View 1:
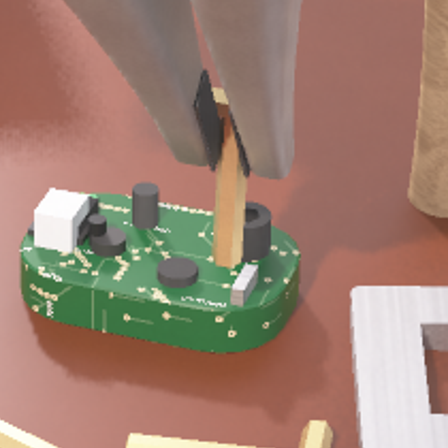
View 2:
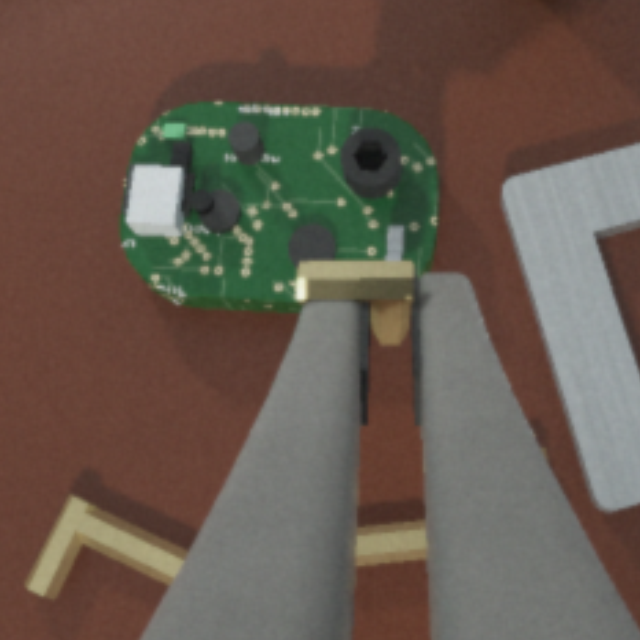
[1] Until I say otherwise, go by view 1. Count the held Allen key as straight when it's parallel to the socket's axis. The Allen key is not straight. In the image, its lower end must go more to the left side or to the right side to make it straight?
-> right

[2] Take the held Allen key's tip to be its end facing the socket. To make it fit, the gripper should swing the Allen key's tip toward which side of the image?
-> Right

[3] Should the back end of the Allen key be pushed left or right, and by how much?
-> Left, 2°

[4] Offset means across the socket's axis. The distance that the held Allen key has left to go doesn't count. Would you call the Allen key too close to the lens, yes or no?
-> Yes

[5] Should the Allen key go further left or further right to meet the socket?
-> right

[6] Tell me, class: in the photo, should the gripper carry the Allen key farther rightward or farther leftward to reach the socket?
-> It should carry it farther rightward.
